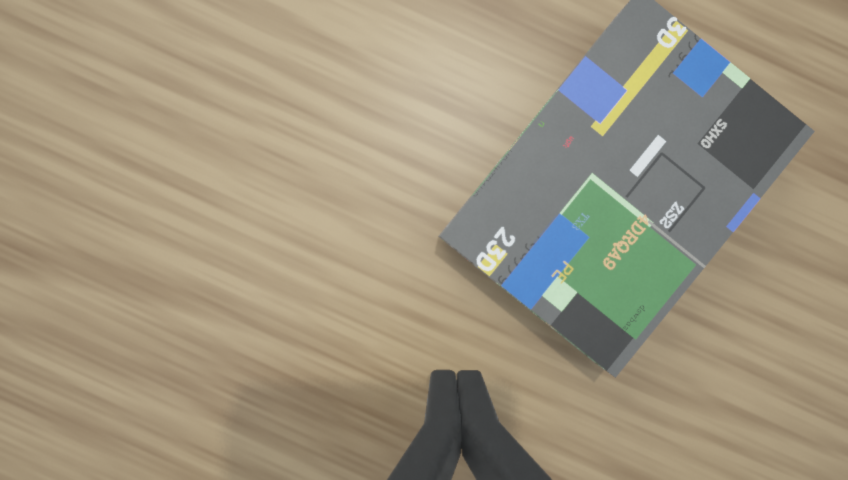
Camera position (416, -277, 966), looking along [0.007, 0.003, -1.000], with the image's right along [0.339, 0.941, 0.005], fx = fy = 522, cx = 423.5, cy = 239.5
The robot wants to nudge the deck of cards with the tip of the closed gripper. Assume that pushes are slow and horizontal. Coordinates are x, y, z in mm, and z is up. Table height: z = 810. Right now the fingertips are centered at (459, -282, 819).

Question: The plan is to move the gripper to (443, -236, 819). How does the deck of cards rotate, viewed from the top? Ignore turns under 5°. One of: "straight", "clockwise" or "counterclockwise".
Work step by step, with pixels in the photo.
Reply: The push goes from (455, 388) to (589, 279).
In the photo, it goes mostly right.
The center of mass is at (615, 186).
The push's line passes below the center of mass.
Pushing right, below the center of mass, turns it counterclockwise.
Answer: counterclockwise

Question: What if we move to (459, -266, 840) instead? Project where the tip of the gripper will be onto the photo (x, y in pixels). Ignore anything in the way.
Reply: (525, 391)
